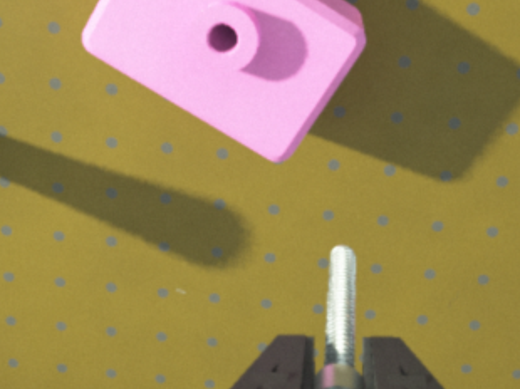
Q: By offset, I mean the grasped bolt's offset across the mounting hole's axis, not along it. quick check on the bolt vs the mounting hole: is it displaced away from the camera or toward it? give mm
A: away from the camera, 24.6 mm
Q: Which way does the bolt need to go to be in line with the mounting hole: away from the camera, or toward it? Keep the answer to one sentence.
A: It needs to go toward the camera.
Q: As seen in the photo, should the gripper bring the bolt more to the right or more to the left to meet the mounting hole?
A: It should bring it more to the left.
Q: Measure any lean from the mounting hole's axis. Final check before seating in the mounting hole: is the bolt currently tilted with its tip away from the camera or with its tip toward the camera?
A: It is tilted with its tip 4° toward the camera.
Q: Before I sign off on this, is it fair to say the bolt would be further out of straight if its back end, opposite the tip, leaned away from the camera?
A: Yes
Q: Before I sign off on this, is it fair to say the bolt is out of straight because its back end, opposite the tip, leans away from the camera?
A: Yes
